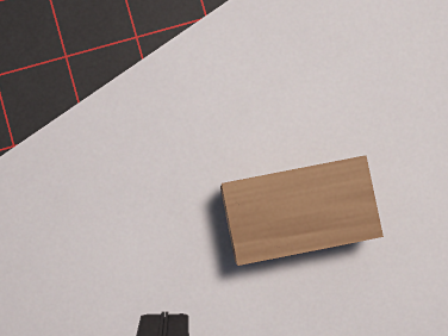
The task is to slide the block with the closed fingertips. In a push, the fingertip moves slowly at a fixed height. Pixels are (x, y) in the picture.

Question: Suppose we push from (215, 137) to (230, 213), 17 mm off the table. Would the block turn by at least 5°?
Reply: Yes.
